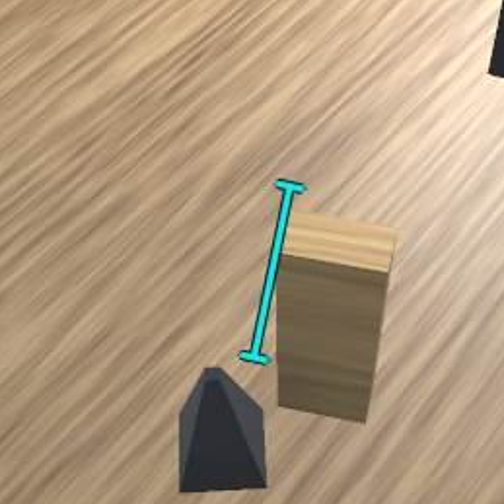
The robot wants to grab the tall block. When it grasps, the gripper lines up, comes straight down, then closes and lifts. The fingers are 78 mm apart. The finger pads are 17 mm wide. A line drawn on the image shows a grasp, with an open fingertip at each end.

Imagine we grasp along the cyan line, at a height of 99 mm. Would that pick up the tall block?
Yes.
